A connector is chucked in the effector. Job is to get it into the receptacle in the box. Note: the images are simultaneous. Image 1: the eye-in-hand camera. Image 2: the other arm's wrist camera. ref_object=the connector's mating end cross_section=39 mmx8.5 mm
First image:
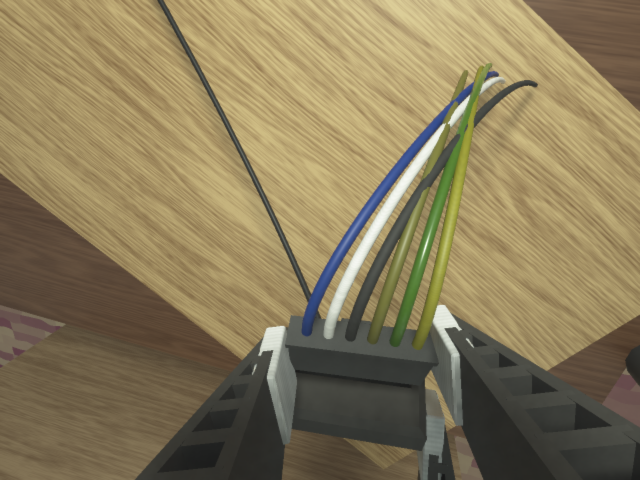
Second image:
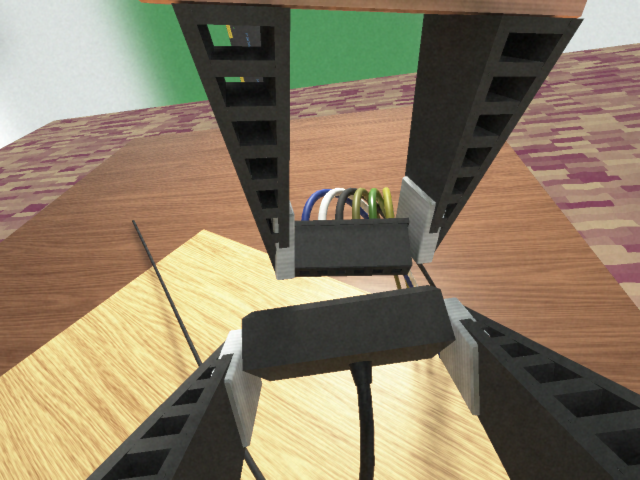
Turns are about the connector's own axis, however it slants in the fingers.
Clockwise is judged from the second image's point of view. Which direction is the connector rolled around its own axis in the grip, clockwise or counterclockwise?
counterclockwise
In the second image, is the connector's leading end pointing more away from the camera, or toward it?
toward
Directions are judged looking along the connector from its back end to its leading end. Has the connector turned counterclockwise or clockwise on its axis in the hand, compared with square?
clockwise
